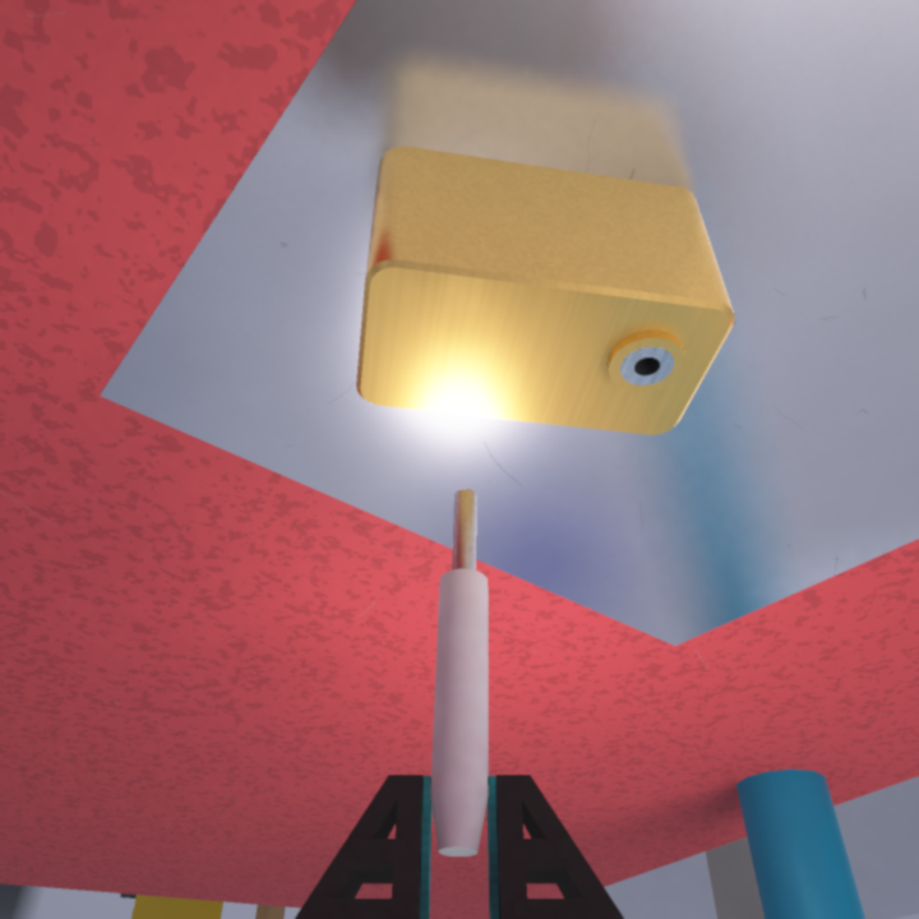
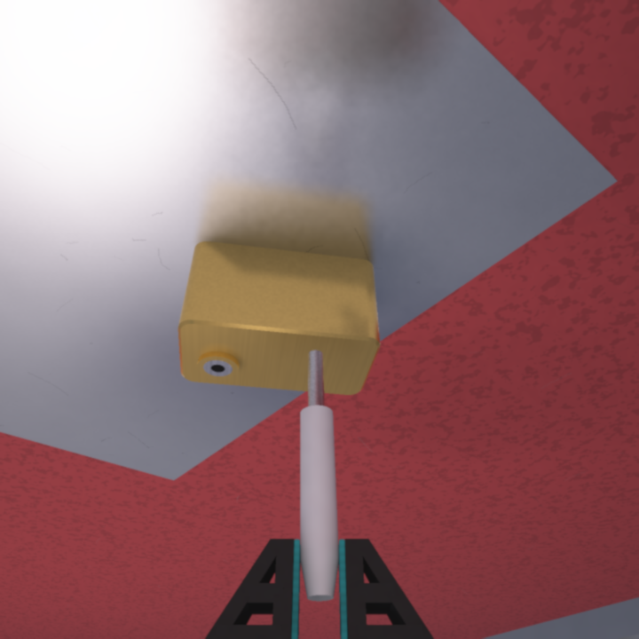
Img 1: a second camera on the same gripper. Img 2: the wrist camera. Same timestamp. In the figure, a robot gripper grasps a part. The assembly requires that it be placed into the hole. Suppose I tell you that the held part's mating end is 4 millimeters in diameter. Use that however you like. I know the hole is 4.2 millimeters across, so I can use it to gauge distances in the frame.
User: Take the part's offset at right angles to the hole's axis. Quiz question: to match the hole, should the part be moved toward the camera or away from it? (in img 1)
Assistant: Toward it

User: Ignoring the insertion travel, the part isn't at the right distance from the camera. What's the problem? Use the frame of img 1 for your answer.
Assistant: It's too far from the camera.

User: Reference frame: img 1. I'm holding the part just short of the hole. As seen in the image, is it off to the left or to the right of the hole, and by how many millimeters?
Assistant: To the left, 33 mm

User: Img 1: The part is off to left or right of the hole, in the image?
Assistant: Left

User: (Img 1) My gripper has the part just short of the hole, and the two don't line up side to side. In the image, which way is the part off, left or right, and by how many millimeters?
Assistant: Left, 33 mm
